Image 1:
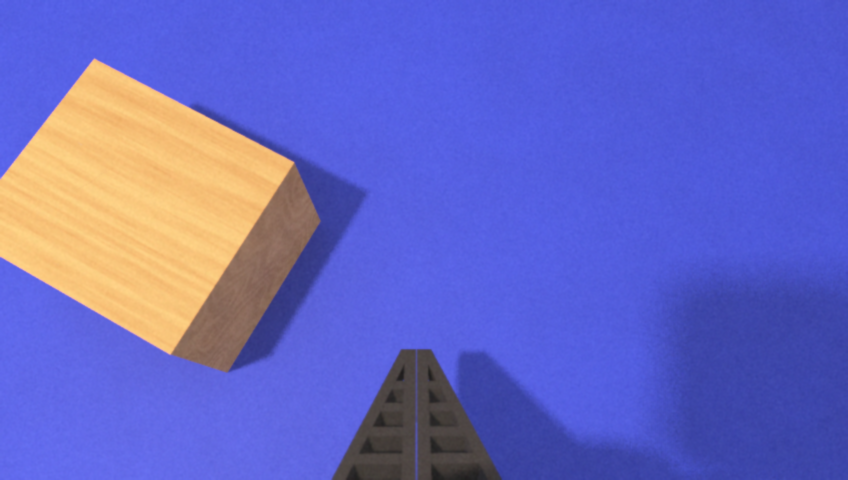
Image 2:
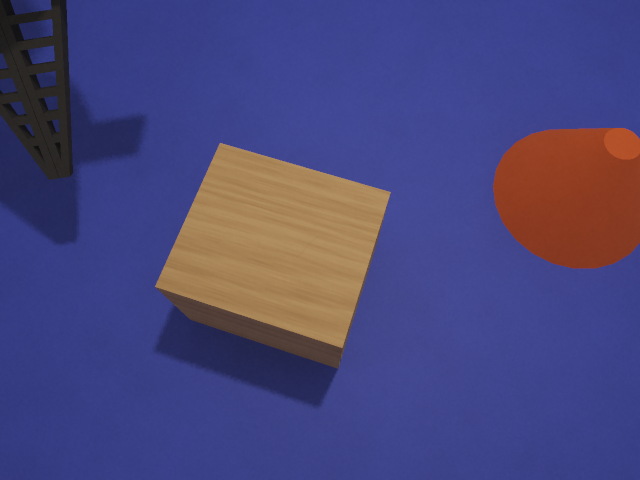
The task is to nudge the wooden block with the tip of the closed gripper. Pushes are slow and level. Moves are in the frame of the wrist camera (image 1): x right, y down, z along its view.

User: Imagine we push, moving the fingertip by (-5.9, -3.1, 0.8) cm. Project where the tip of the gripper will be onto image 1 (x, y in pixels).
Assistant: (215, 245)

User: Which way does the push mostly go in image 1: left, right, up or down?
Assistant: left

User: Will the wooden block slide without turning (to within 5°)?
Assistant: Yes

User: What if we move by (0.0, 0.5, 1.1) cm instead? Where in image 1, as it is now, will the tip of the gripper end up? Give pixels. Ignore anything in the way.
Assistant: (416, 364)

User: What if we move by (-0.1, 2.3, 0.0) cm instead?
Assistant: (413, 436)

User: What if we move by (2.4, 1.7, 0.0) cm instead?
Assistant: (502, 415)

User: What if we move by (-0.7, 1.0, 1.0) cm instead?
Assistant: (393, 381)

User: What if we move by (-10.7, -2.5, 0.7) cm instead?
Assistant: (51, 267)

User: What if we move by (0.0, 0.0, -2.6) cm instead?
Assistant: (414, 374)
